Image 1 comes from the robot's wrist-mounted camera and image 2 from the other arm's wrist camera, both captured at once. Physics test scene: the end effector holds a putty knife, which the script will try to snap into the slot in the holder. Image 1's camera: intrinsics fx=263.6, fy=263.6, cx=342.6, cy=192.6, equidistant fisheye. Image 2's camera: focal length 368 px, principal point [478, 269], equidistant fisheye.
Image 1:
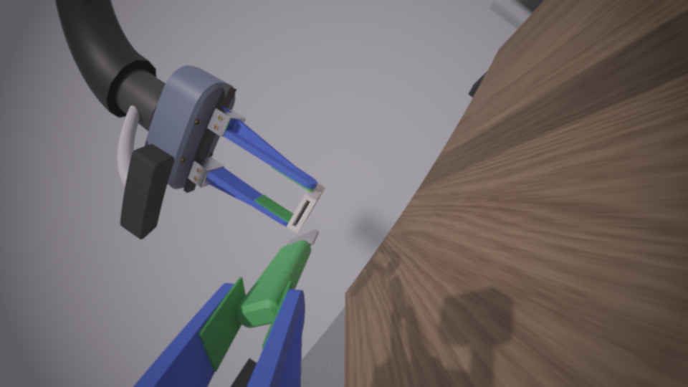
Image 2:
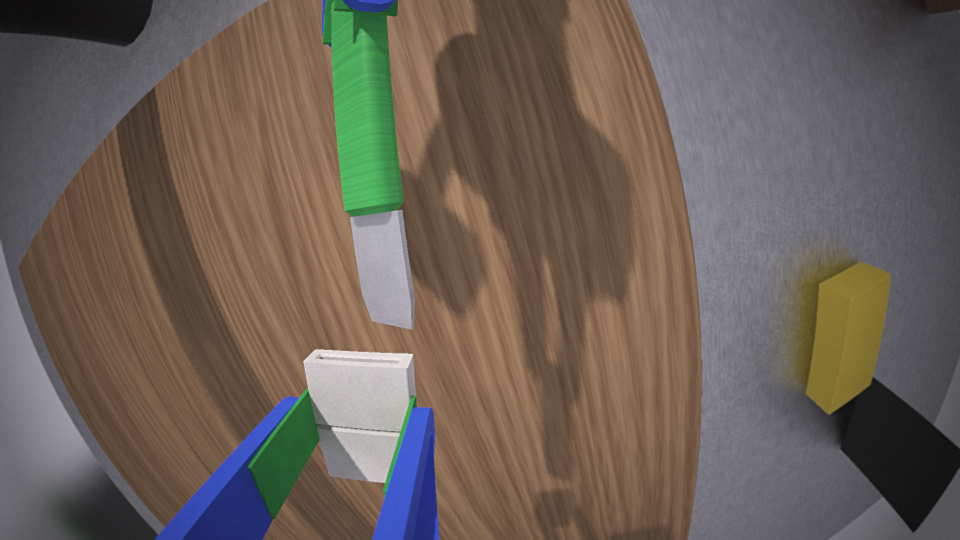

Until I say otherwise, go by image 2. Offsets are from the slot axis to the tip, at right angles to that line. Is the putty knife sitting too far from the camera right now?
Yes
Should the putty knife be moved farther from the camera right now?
No
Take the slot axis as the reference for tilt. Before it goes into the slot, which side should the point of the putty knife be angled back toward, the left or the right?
It should be angled back toward the left.
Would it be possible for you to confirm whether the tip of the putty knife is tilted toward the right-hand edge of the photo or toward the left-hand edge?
It is tilted toward the right-hand edge.
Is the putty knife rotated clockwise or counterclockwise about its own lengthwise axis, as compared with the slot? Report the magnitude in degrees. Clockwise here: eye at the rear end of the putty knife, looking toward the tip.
Clockwise, 36.8°
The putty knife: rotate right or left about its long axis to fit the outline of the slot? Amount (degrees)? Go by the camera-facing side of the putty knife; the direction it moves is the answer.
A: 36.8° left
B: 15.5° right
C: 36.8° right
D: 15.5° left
C
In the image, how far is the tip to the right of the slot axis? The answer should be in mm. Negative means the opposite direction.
10.4
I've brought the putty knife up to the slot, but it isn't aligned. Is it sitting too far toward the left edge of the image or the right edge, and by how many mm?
The right edge, 10.4 mm
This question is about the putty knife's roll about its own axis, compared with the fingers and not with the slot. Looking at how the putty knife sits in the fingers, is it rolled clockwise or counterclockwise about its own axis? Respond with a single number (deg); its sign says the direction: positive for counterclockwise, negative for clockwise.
22.1
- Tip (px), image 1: [305, 233]
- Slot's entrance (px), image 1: [300, 214]
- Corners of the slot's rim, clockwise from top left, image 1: [306, 200], [310, 202], [295, 227], [292, 225]
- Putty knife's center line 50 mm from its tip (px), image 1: [288, 262]
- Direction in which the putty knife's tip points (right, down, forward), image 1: [0.04, -0.15, 0.99]
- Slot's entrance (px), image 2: [357, 358]
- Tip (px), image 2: [391, 324]
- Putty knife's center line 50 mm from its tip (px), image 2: [366, 147]
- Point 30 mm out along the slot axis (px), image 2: [348, 247]
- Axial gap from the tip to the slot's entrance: 6.5 mm
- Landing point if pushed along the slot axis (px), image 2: [393, 345]
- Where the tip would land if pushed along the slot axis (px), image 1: [307, 229]
